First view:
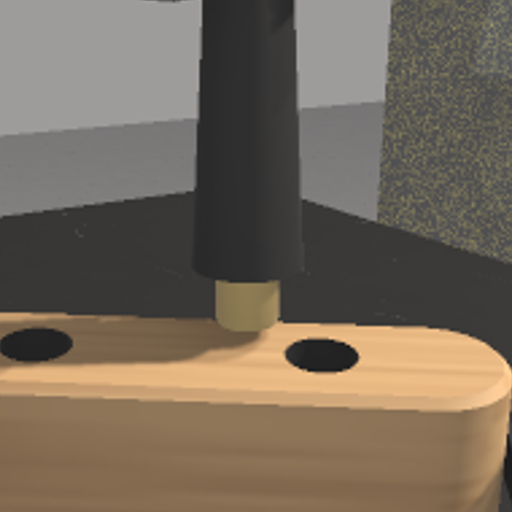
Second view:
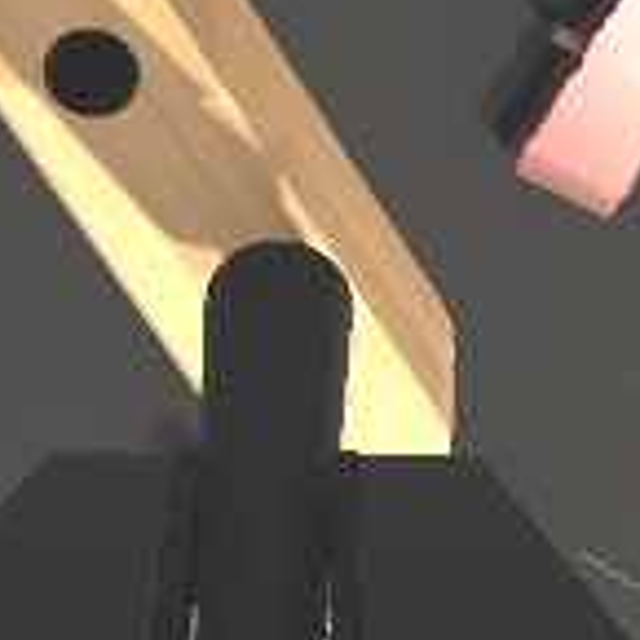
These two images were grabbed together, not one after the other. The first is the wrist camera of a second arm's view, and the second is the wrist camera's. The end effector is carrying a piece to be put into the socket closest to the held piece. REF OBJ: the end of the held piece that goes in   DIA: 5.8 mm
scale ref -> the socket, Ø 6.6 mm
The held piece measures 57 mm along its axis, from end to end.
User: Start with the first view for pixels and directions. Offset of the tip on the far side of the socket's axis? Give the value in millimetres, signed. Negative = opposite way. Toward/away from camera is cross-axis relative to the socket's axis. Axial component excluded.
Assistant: 4
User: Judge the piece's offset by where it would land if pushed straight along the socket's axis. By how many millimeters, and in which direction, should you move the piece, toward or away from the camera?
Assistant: 4 mm toward the camera
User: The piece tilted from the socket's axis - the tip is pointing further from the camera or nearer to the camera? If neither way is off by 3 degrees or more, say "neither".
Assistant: nearer
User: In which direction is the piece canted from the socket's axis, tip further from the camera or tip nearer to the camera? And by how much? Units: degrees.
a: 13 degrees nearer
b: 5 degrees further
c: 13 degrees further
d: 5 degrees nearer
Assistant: d
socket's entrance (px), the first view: [321, 355]
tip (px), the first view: [246, 321]
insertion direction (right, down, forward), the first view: [-0.03, 0.93, 0.37]
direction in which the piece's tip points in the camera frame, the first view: [0.00, 0.96, 0.29]
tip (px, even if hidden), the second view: [280, 270]
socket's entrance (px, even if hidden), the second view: [285, 357]
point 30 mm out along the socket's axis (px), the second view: [240, 636]
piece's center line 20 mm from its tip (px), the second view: [272, 420]
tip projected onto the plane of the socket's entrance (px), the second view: [282, 262]
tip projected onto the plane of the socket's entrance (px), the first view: [246, 332]
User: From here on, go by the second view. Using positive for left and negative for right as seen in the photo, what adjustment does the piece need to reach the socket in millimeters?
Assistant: -1 mm
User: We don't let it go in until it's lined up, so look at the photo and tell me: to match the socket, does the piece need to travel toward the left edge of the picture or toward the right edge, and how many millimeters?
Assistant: Toward the right edge, 1 mm
